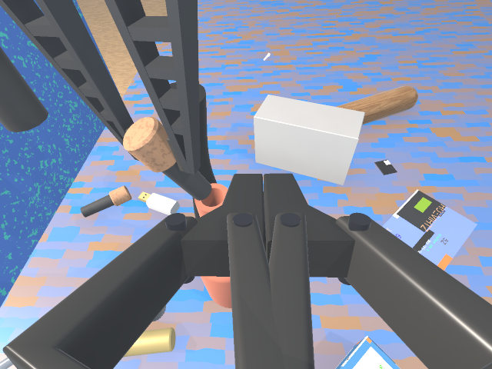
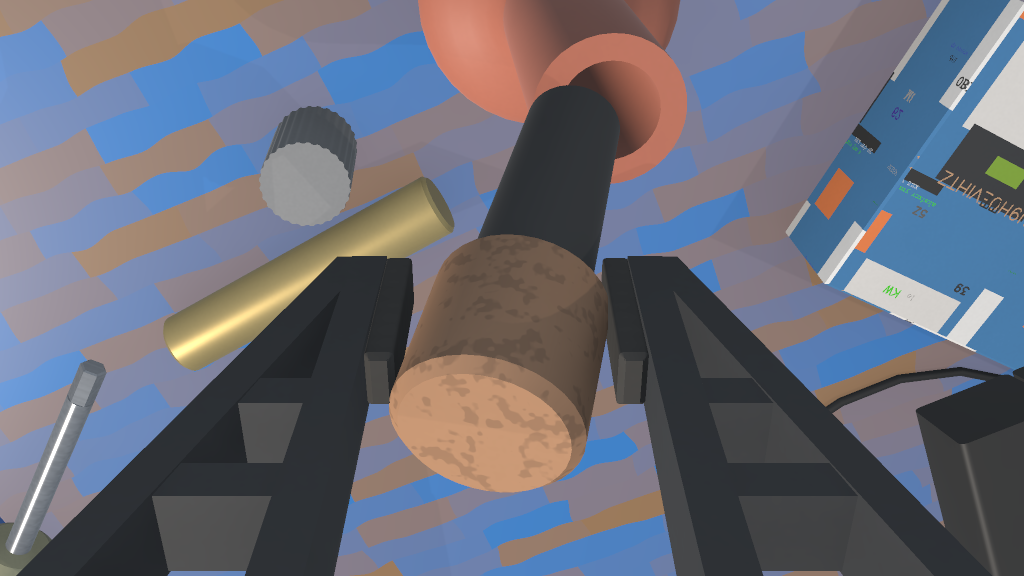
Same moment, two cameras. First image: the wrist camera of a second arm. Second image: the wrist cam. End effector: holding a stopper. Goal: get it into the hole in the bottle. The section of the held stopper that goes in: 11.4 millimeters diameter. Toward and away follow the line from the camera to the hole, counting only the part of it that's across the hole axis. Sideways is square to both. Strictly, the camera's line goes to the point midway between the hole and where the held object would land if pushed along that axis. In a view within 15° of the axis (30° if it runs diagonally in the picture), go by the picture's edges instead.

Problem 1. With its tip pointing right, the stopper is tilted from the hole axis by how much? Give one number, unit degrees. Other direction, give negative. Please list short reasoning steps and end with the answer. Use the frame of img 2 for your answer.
Tip at (573, 126)
30 mm back along its center line: (520, 308)
If it were straight, that would be at (621, 244)
The difference has a component of 121.1 px left
At about 11.55 px/mm, that's 121.1 / 11.55 = 10.5 mm
Its back end leans asin(10.5 / 30) = 20° that way, so its tip points right
Answer: 20
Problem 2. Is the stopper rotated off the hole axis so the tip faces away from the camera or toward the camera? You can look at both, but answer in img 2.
toward
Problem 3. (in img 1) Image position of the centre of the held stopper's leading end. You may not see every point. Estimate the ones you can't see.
(202, 191)
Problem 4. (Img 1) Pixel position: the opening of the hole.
(212, 197)
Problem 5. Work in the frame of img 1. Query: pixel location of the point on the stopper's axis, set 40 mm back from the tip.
(147, 139)
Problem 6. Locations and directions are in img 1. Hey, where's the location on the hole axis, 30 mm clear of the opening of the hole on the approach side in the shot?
(201, 153)
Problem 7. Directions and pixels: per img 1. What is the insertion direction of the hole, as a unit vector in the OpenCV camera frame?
[0.06, 0.64, 0.77]
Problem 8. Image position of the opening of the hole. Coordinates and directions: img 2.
(609, 111)
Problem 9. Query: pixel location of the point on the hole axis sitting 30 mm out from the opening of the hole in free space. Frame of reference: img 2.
(667, 221)
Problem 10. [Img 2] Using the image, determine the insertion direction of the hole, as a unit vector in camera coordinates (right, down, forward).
[-0.08, -0.47, 0.88]
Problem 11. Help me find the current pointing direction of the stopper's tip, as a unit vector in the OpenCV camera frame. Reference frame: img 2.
[0.20, -0.66, 0.73]
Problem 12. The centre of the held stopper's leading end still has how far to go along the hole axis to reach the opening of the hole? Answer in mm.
3.3 mm
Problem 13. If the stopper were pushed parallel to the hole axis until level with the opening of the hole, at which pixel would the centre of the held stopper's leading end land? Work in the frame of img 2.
(569, 116)
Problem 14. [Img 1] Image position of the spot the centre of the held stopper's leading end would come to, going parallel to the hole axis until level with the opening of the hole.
(203, 195)
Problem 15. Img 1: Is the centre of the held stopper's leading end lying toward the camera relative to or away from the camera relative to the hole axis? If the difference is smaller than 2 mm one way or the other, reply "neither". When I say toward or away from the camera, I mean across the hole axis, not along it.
away
